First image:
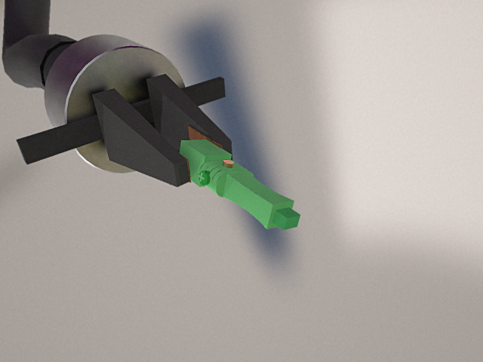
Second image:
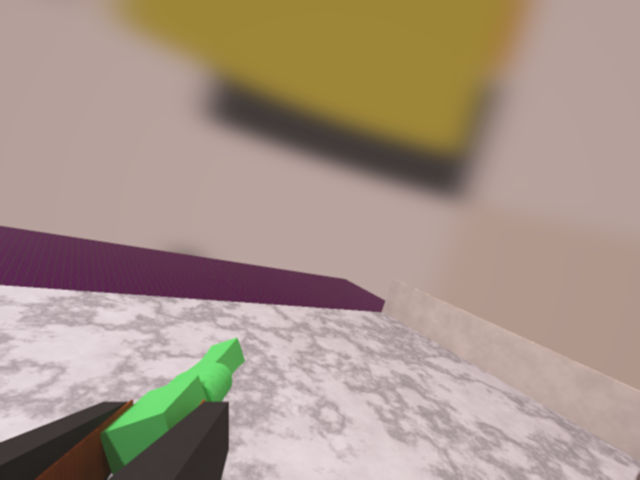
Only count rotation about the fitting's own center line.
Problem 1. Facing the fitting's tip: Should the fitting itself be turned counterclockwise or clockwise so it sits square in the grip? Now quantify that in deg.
18.4° counterclockwise
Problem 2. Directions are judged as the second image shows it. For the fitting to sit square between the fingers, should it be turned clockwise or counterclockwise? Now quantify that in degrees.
18.4° clockwise
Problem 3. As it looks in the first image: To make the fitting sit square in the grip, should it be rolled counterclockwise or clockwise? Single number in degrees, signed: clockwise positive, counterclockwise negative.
-18.4
